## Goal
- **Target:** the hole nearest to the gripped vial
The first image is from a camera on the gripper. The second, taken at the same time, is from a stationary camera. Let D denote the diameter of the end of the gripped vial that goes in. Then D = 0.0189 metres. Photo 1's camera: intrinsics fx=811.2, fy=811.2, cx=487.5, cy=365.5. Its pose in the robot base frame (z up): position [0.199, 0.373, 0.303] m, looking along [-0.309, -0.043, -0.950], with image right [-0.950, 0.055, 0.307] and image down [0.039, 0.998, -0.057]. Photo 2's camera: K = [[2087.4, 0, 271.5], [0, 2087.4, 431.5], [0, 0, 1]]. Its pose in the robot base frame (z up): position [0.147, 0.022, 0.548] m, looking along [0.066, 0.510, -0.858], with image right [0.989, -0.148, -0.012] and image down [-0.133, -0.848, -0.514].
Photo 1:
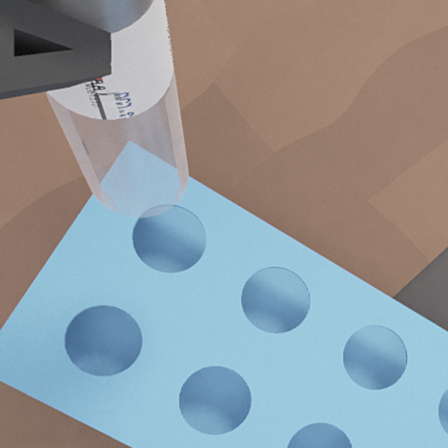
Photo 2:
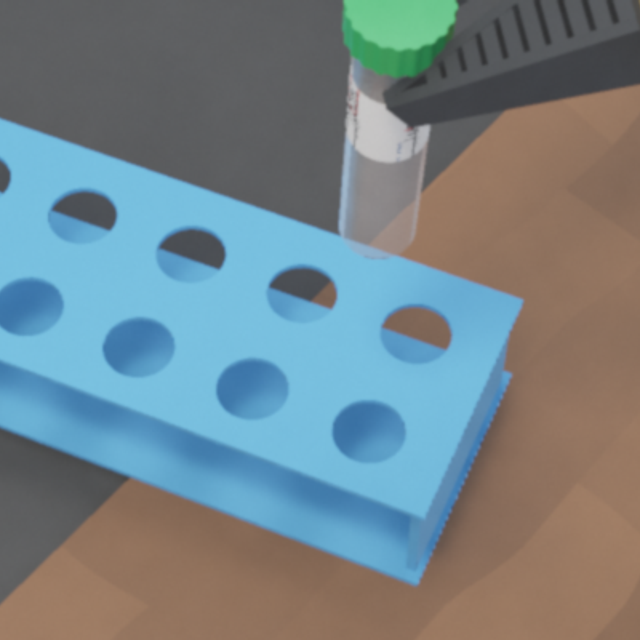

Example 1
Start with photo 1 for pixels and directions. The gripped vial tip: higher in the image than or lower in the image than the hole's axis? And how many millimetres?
lower, 5.5 mm
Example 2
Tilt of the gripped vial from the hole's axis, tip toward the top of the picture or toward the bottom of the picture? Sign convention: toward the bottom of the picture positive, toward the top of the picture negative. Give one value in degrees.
5.6
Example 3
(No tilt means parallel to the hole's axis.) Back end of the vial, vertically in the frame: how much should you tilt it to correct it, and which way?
5.6°, down
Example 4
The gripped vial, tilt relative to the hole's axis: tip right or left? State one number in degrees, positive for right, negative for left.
0.7
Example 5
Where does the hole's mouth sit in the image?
(169, 238)
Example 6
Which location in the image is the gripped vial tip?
(138, 173)
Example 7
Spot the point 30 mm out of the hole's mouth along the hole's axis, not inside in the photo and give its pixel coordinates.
(162, 215)
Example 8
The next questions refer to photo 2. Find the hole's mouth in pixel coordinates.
(368, 431)
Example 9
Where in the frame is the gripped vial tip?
(377, 228)
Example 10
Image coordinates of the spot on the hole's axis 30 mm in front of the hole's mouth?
(372, 374)
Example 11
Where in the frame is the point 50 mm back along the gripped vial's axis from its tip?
(389, 114)
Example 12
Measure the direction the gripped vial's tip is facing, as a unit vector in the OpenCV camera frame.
[-0.01, 0.43, 0.90]
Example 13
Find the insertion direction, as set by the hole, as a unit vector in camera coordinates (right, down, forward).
[0.01, 0.51, 0.86]
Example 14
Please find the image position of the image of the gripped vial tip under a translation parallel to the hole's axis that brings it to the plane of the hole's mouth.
(367, 414)
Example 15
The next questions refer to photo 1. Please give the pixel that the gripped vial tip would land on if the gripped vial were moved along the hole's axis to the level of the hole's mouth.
(168, 256)
